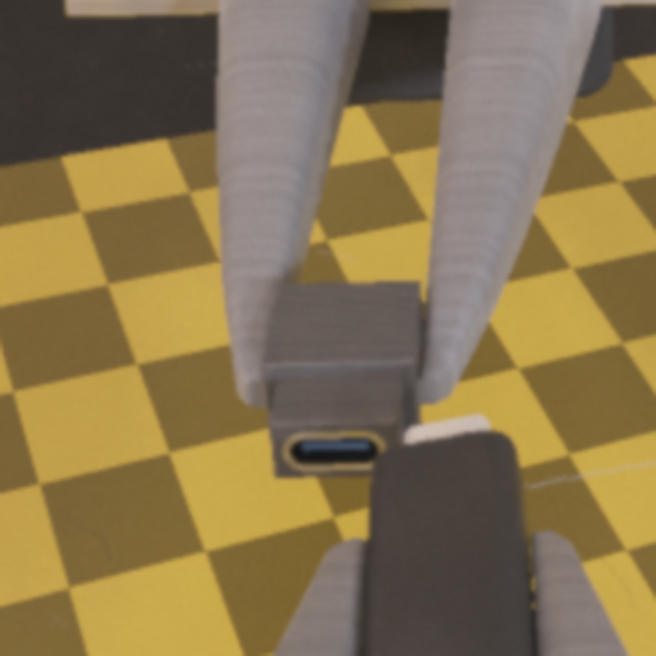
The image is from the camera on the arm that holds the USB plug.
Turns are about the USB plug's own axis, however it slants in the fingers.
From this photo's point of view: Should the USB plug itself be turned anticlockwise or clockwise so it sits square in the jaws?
Clockwise

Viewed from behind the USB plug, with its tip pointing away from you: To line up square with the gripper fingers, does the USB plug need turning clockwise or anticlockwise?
Clockwise
